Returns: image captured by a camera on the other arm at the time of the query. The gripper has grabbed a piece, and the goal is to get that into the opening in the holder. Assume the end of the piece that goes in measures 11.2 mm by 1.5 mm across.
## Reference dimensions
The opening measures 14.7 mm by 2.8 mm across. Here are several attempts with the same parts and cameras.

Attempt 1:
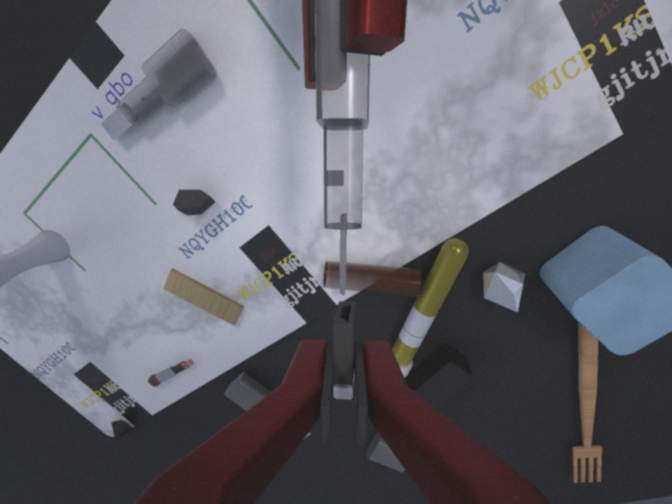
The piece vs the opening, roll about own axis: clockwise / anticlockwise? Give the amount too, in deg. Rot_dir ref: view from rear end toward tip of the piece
anticlockwise, 2 deg
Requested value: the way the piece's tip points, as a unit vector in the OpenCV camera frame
[0.00, 0.98, 0.22]

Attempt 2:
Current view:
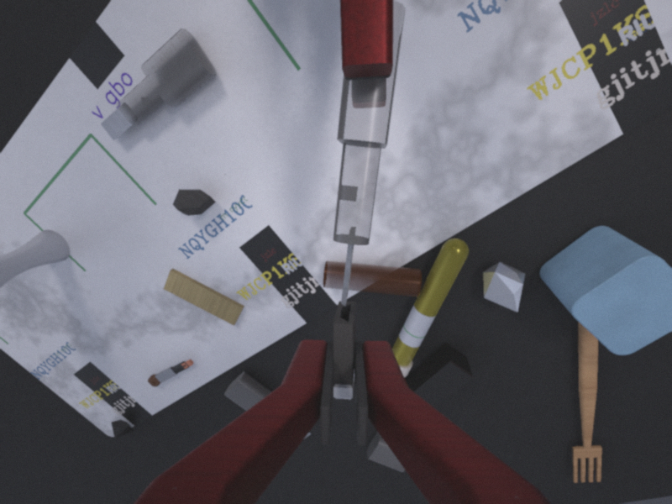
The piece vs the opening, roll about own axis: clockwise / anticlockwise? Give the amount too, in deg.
0 deg
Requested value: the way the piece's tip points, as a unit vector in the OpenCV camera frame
[-0.10, 0.97, 0.24]

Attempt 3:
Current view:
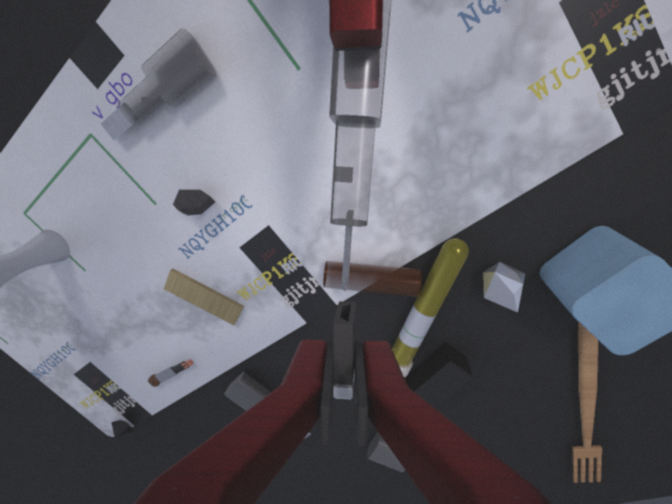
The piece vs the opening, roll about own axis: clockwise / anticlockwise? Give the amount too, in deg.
0 deg
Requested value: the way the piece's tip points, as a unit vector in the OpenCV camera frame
[-0.06, 0.97, 0.23]

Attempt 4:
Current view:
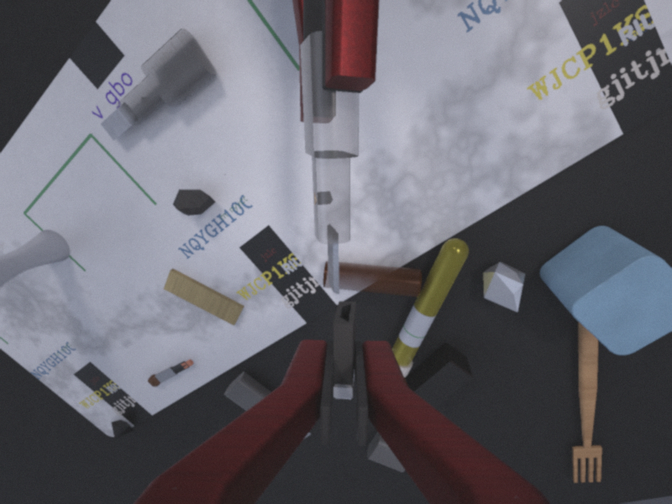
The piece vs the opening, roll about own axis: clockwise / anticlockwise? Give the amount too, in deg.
anticlockwise, 20 deg
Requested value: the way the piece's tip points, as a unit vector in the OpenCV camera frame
[0.02, 0.93, 0.36]

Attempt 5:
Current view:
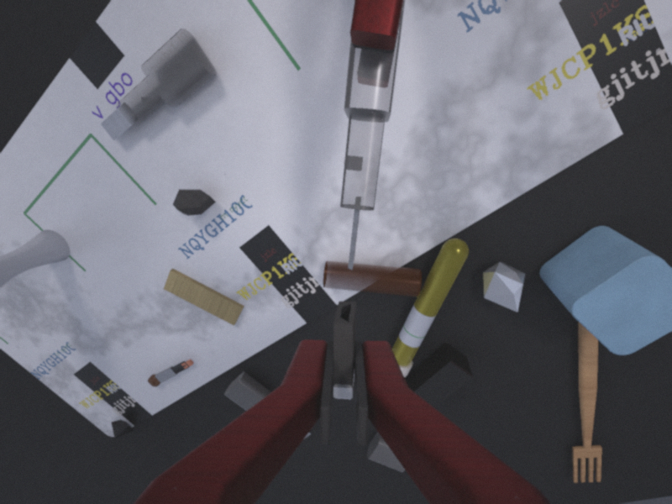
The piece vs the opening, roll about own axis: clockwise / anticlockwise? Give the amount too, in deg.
0 deg
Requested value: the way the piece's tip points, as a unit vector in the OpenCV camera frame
[-0.10, 0.97, 0.23]

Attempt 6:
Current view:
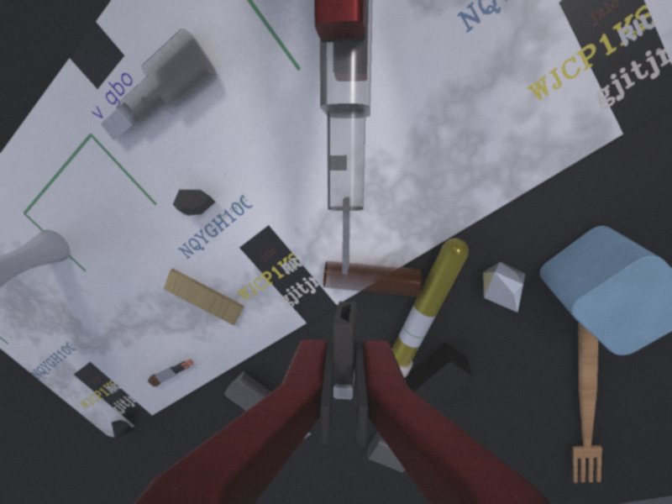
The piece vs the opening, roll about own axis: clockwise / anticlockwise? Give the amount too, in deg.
0 deg
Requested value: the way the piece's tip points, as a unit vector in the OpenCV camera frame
[0.00, 0.97, 0.22]

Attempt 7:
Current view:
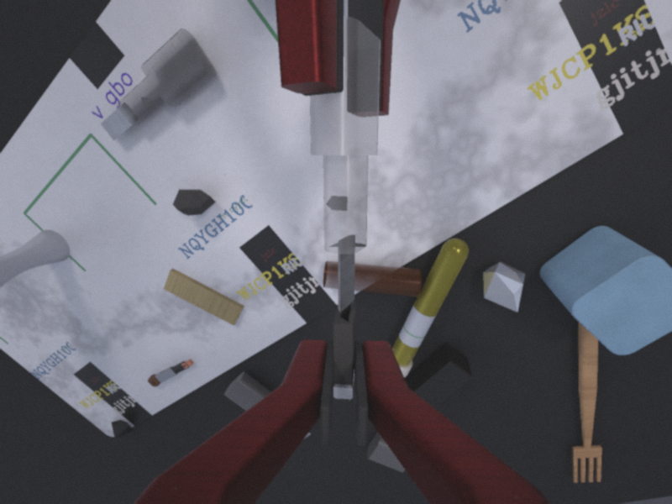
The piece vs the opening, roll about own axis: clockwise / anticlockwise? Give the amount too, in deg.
clockwise, 20 deg
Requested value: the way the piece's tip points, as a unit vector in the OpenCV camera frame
[0.00, 0.96, 0.26]

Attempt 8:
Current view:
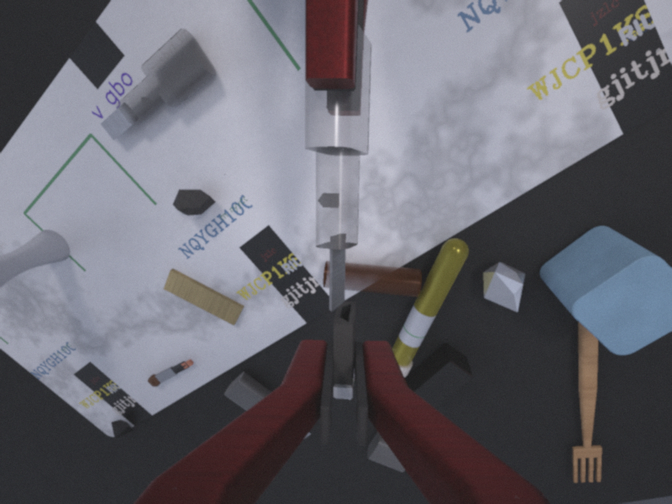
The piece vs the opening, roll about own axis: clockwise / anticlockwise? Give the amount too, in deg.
clockwise, 15 deg
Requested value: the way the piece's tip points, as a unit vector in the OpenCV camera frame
[-0.01, 0.98, 0.18]
